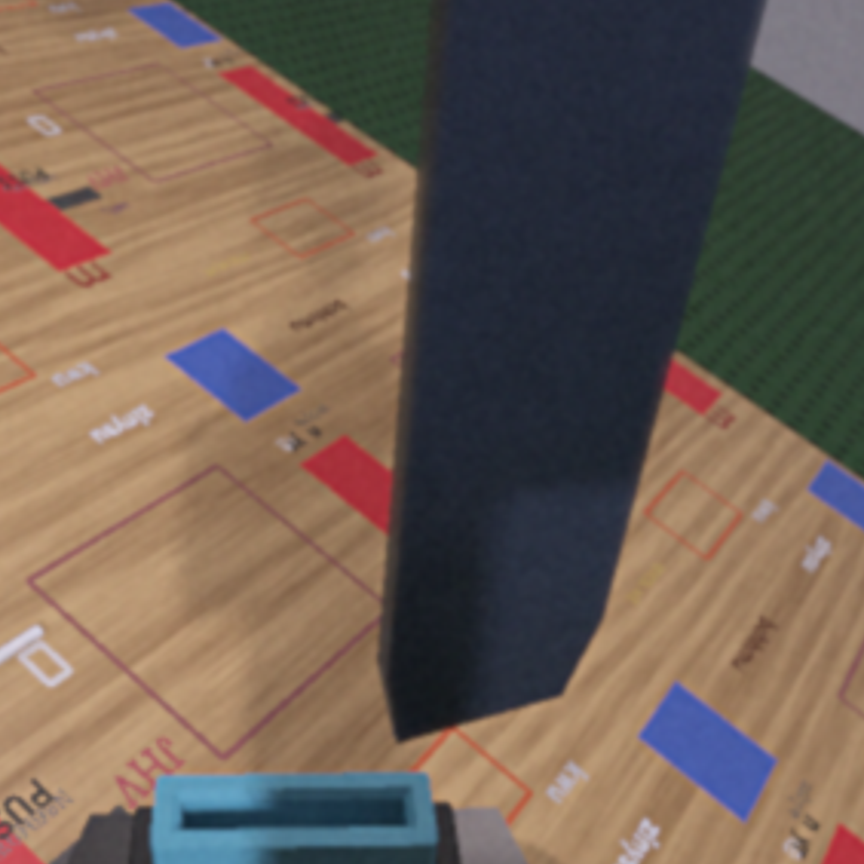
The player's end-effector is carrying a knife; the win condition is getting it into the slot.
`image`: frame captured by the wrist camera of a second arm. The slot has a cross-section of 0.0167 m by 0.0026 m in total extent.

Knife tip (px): (478, 715)
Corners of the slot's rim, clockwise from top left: (180, 796), (405, 793), (408, 822), (178, 825)
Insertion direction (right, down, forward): [0.04, 0.77, 0.64]
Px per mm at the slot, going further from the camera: 11.2

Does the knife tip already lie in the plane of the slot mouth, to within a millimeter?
No
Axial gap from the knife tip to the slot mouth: 8 mm
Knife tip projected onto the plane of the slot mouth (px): (469, 786)

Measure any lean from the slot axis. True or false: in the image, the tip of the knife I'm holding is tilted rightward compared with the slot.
False

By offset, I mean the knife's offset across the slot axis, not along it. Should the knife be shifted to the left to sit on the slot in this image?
Yes

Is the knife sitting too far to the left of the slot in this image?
No

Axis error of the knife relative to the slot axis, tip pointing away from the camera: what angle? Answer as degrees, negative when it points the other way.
2.8

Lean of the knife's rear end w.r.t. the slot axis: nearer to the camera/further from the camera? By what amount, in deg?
2.8° nearer

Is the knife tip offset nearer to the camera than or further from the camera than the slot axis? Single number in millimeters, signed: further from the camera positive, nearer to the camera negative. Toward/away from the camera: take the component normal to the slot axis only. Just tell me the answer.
3

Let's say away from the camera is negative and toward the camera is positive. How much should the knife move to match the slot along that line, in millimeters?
+3 mm

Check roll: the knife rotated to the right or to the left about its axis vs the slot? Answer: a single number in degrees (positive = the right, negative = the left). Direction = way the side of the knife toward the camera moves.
18.9

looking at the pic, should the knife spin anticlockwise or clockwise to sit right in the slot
clockwise

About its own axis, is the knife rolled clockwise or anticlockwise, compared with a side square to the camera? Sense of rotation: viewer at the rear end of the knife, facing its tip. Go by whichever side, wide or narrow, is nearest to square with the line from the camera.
Anticlockwise
